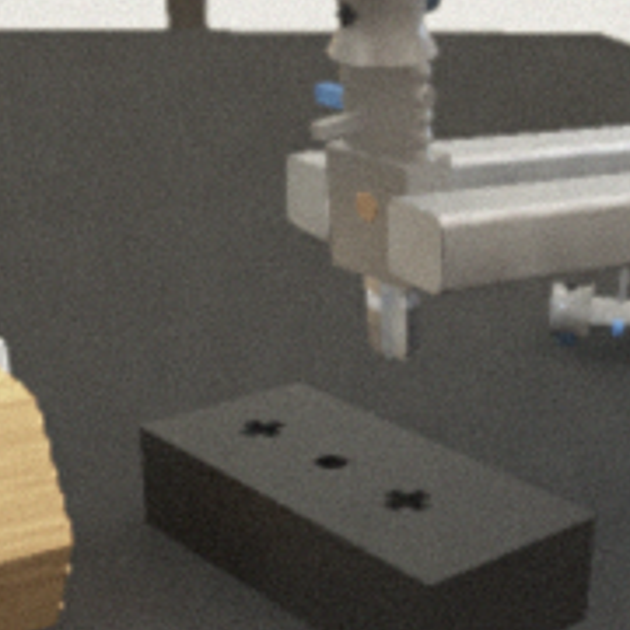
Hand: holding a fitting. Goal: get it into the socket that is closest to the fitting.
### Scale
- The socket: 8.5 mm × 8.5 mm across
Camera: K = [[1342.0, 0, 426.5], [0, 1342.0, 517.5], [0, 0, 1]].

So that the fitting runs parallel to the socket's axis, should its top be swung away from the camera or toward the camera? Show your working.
If it were straight, the fitting would be seen about 71° from end-on
It's seen about 63° from end-on
Its top leans 71 - 63 = 8° toward the camera, so its tip points away from the camera
Answer: away
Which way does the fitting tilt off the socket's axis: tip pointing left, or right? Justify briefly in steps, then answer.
Tip at (395, 352)
30 mm back along its center line: (387, 157)
If it were straight, that would be at (400, 149)
The difference has a component of 12.5 px left
At about 7.17 px/mm, that's 12.5 / 7.17 = 1.7 mm
Its top leans asin(1.7 / 30) = 3° that way, so its tip points right
Answer: right
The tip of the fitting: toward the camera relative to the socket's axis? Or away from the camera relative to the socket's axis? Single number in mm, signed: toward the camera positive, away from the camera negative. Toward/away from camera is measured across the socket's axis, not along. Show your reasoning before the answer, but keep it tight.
Tip at (395, 352), socket at (406, 500)
Gap along the axis ≈ 25.9 mm
Pushed straight in, it lands at (391, 507)
Its miss has a component of 7.5 px toward the camera
Scale that way ≈ 2.69 px/mm
Offset = 7.5 / 2.69 = 2.8 mm
Answer: 2.8
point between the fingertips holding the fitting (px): (356, 219)
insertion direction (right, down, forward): [-0.03, 0.90, 0.44]
